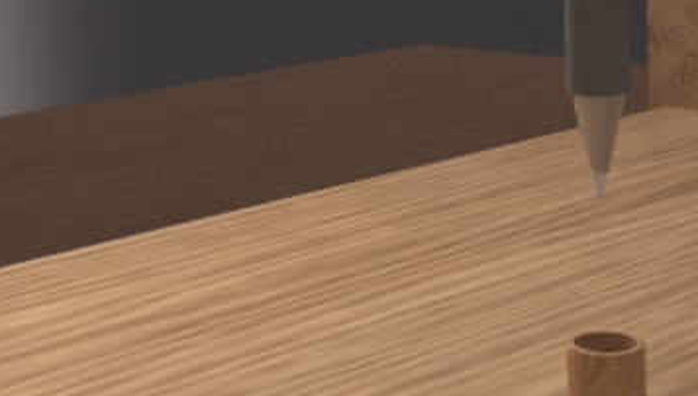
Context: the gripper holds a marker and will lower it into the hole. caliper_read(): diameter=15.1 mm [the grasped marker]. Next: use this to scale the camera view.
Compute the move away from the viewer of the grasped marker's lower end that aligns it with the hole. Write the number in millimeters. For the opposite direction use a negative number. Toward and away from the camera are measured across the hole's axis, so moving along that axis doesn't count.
+5

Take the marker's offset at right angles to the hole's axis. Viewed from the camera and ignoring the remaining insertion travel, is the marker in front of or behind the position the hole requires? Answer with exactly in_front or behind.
in_front

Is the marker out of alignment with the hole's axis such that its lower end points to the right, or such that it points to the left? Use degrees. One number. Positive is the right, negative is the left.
0

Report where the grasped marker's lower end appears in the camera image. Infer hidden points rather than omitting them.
(600, 197)

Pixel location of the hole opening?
(605, 342)

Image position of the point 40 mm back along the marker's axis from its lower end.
(597, 34)

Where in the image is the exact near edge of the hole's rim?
(605, 352)

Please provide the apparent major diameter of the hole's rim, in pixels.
64 px

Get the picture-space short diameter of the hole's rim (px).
20 px

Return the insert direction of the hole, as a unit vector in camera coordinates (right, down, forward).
[0.05, 0.99, 0.12]

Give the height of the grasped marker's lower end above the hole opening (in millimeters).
38 mm

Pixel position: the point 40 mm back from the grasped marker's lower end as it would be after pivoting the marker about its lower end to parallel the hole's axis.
(596, 33)

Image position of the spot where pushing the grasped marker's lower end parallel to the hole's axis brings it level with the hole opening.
(604, 349)
